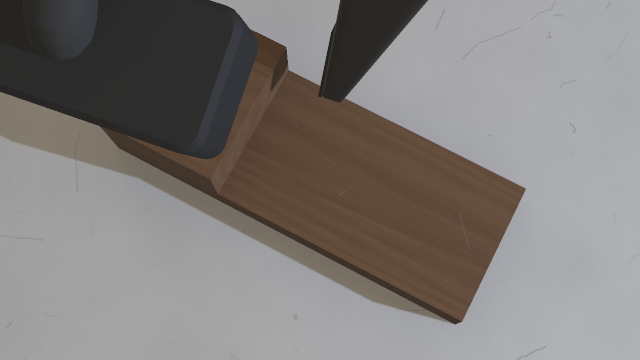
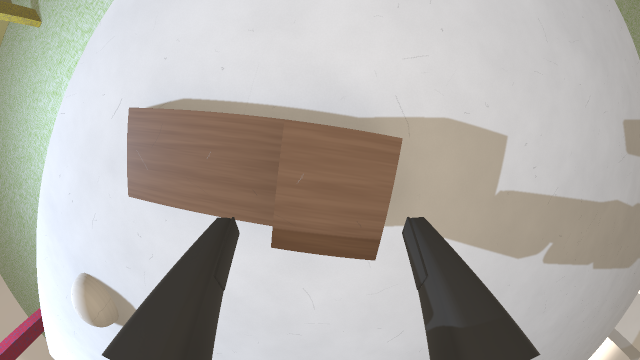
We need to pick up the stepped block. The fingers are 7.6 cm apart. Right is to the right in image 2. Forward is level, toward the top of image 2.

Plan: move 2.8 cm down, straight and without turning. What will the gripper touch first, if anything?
The stepped block

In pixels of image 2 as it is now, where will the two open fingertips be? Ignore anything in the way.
[252, 205] and [388, 205]

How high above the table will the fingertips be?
0.4 cm

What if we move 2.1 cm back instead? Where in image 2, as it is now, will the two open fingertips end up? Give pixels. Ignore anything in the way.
[242, 264] and [398, 263]

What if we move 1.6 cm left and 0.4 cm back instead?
[207, 231] and [369, 233]

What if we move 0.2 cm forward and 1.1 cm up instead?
[228, 231] and [412, 230]

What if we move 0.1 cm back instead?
[237, 226] and [404, 226]
